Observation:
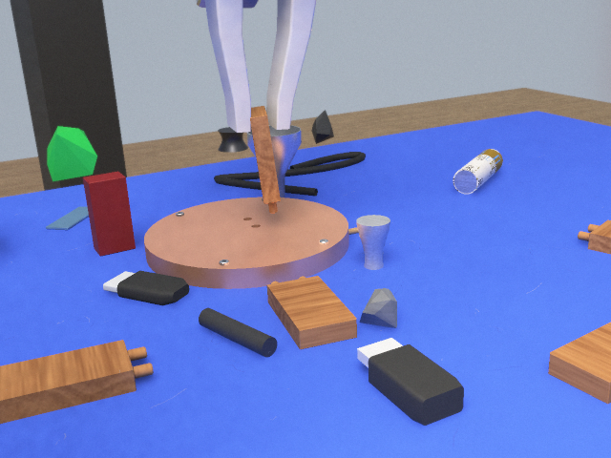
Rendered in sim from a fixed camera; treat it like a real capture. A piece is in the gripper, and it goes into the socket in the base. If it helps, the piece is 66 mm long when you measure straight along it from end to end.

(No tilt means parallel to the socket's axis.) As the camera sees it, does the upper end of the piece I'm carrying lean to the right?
No
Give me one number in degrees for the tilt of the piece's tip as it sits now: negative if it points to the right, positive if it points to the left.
-5°
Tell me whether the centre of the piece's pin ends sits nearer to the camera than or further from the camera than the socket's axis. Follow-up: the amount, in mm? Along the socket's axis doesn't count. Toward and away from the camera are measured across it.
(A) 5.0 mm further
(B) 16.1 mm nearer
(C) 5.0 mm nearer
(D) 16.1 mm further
C
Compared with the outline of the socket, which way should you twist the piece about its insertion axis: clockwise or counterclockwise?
Twist it counterclockwise.
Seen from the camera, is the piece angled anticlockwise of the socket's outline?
No
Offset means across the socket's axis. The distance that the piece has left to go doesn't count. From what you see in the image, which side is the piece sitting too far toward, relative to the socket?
The right
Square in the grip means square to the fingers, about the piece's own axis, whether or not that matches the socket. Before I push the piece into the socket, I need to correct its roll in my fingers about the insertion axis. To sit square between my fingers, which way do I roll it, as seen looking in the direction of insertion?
Counterclockwise
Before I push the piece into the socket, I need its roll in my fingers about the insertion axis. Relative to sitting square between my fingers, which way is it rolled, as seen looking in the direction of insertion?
Clockwise
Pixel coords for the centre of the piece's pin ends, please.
(272, 208)
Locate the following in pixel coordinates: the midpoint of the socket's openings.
(251, 222)
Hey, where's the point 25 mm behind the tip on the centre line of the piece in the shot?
(267, 172)
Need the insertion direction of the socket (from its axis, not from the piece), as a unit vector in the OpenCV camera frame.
[0.04, 0.93, 0.35]
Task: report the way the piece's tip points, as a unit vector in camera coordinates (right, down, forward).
[0.12, 0.92, 0.38]
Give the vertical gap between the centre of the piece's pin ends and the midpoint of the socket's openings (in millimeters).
11.1
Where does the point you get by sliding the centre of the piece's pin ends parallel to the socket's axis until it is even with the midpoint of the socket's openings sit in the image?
(273, 223)
